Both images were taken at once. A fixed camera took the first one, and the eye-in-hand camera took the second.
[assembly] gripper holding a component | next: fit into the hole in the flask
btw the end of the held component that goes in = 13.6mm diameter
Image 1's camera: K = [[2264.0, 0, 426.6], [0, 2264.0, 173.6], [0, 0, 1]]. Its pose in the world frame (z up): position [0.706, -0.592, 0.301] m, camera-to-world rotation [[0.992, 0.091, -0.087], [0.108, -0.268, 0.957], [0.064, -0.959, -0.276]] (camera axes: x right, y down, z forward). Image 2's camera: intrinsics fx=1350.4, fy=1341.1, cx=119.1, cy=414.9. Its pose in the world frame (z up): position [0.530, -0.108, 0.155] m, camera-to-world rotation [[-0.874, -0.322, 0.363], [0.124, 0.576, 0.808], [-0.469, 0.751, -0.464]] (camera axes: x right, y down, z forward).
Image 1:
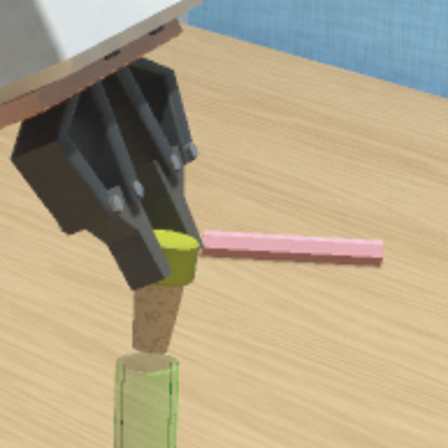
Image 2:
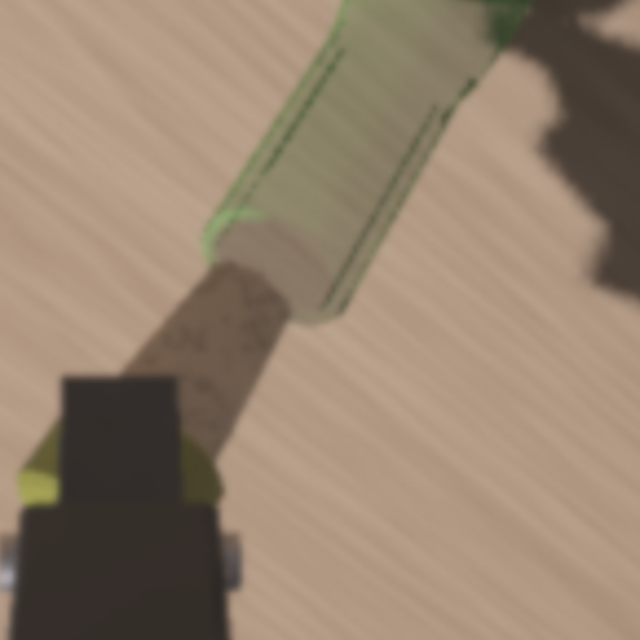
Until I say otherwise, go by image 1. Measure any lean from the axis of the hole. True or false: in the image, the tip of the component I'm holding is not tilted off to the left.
False
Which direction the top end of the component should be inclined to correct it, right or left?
It should be inclined to the left.
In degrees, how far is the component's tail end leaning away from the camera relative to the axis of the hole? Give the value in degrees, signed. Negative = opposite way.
5
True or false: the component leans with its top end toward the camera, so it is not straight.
False
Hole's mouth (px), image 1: (147, 363)
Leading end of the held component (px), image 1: (149, 348)
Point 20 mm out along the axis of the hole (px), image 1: (149, 297)
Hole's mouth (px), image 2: (274, 269)
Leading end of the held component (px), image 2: (250, 292)
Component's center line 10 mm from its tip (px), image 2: (203, 362)
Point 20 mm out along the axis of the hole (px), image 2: (195, 402)
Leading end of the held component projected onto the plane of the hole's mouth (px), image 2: (268, 262)
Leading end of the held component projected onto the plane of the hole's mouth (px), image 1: (149, 364)
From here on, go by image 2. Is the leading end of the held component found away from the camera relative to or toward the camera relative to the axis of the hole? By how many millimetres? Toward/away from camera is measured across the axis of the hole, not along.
0.6 mm toward
